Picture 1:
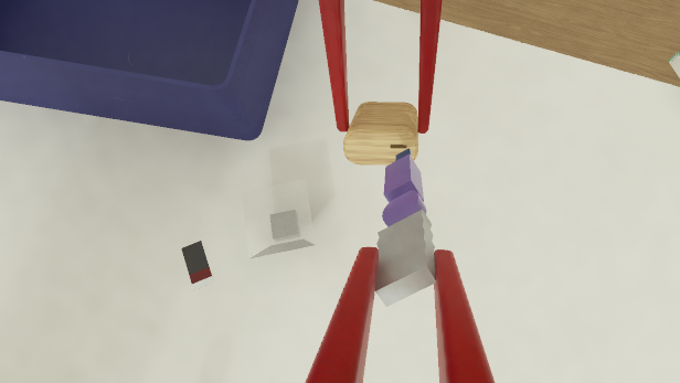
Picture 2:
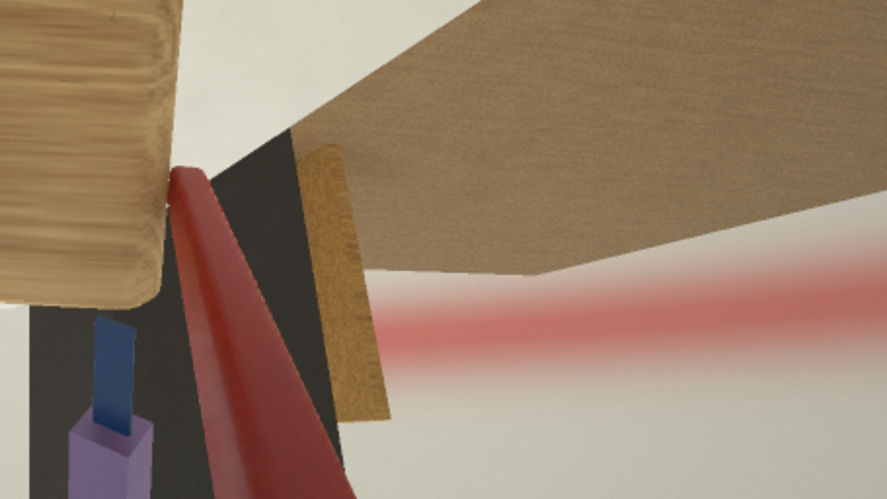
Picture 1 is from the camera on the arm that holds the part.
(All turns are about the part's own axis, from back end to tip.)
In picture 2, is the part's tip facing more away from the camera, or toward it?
toward
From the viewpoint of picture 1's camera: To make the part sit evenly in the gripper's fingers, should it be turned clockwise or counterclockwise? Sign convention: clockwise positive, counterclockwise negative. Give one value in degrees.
32
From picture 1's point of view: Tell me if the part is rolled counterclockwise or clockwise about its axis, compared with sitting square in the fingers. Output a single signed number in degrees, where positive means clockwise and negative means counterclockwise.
-32
